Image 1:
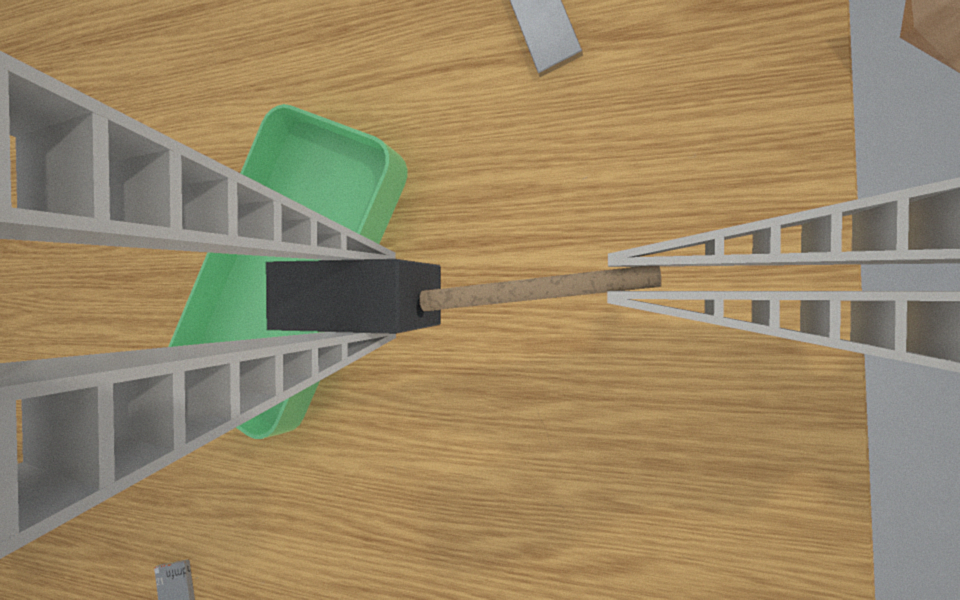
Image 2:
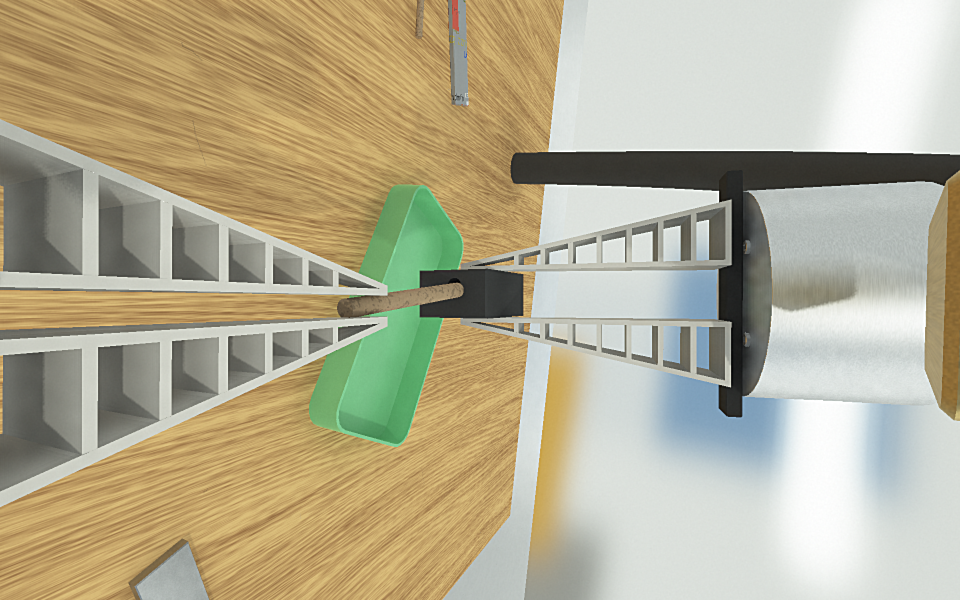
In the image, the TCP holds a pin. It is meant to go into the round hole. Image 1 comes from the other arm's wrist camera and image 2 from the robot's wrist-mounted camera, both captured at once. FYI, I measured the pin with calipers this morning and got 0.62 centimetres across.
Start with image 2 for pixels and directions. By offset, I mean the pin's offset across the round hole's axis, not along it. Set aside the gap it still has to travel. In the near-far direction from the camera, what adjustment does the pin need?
Move it farther from the camera.

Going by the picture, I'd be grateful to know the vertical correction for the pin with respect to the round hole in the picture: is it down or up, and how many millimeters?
Up, 2.0 mm

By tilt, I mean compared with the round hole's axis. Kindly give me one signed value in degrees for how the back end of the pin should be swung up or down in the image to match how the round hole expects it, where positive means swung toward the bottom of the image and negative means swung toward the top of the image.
-6.2°
